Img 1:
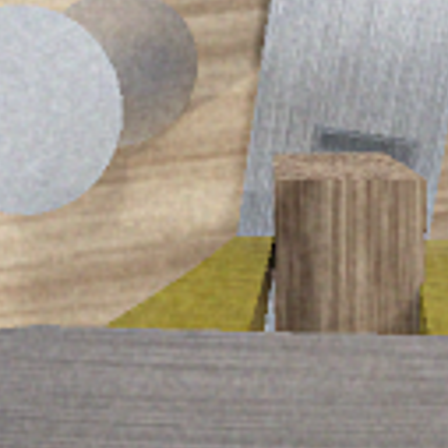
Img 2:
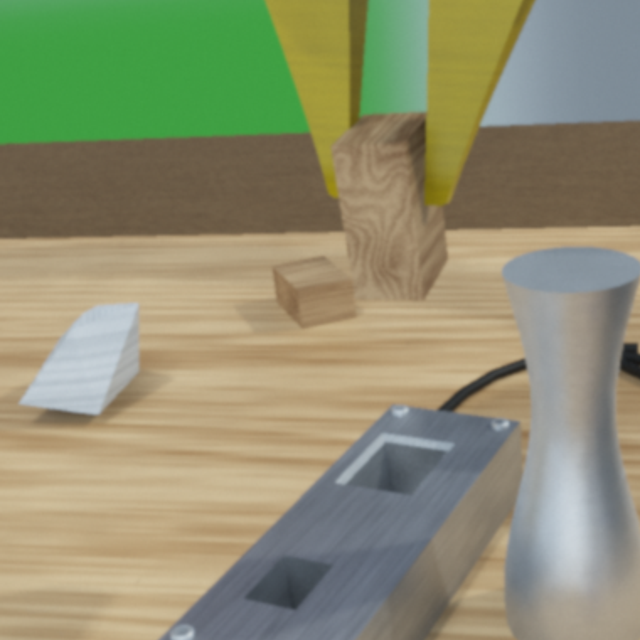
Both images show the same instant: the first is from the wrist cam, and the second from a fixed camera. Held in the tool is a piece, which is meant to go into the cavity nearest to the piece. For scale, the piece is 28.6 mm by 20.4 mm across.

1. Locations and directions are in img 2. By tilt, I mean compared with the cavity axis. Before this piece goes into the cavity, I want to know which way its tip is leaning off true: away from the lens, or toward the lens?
Away from the lens
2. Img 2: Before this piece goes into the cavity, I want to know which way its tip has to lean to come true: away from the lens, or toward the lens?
Toward the lens
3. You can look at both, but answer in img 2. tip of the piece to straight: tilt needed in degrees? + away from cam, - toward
-4.0°
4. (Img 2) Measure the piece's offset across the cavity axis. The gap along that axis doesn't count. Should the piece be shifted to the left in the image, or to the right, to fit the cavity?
It should be shifted to the left.
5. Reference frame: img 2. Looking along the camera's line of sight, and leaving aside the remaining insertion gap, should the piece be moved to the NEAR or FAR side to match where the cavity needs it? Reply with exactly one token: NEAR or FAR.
FAR
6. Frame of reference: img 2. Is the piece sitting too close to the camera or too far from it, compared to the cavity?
Too close
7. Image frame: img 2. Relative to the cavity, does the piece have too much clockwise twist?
No.
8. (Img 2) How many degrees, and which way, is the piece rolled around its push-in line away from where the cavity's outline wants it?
8.4° counterclockwise.
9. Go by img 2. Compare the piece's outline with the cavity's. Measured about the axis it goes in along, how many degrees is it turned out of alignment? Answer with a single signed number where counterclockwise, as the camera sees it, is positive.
+8.4 degrees
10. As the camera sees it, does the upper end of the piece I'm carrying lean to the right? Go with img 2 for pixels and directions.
No
